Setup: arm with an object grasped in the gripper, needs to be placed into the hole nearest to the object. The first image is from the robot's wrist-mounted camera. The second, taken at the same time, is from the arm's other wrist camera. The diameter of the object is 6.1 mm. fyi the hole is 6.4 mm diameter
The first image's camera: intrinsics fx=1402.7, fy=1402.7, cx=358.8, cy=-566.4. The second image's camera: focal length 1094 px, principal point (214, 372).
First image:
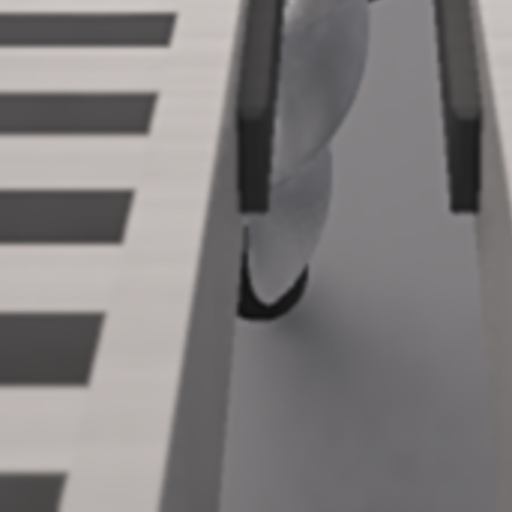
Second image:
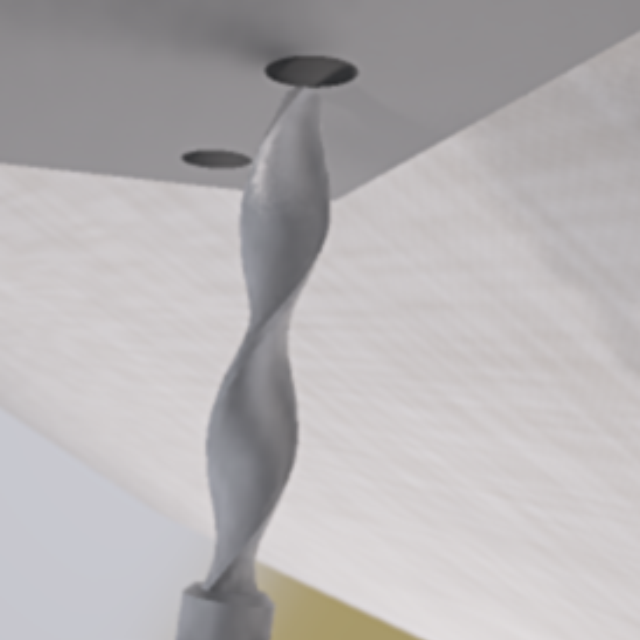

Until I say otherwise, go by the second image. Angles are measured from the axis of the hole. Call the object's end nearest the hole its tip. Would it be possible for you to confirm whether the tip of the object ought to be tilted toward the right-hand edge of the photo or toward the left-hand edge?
It ought to be tilted toward the left-hand edge.
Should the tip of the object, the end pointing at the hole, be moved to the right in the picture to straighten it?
No
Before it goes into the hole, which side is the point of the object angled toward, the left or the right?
It's angled toward the right.
